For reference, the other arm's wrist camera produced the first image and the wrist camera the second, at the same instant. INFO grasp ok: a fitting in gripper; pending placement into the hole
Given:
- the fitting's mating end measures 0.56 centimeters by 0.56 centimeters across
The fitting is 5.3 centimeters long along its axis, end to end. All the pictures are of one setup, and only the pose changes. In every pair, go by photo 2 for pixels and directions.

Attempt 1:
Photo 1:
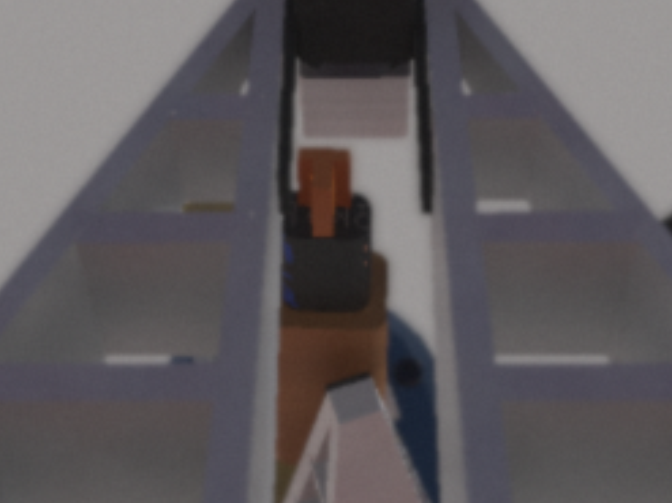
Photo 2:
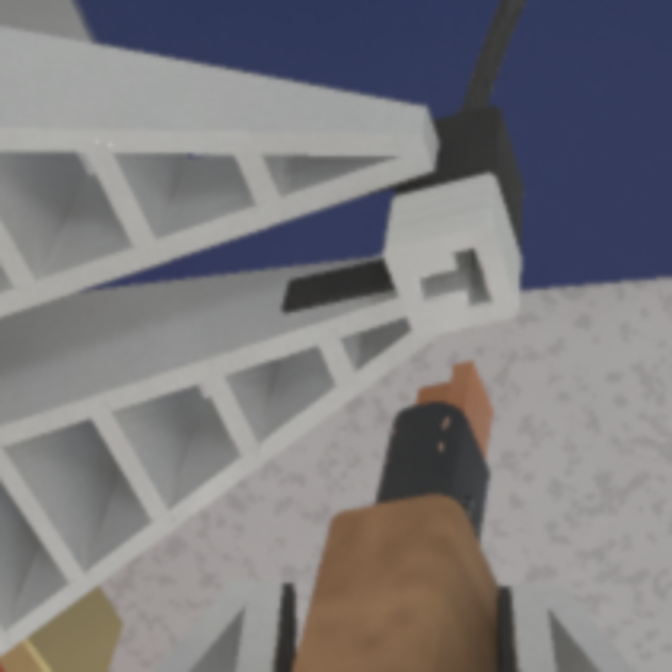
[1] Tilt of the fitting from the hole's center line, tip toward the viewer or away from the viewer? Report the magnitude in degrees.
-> Toward, 2°
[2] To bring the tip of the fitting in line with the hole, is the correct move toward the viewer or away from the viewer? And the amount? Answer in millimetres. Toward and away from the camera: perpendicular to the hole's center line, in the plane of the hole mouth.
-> Toward, 3.2 mm
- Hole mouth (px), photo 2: (451, 283)

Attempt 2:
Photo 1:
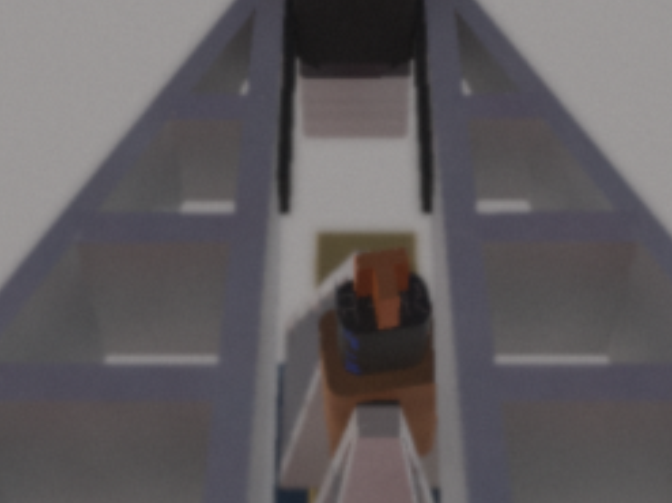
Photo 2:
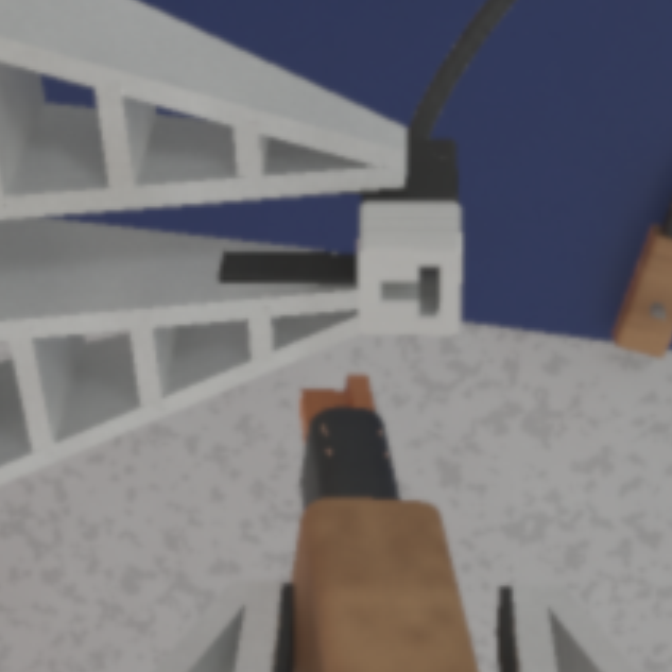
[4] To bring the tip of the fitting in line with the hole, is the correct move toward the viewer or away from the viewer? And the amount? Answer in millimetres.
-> Away, 2.8 mm
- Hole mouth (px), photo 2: (409, 293)
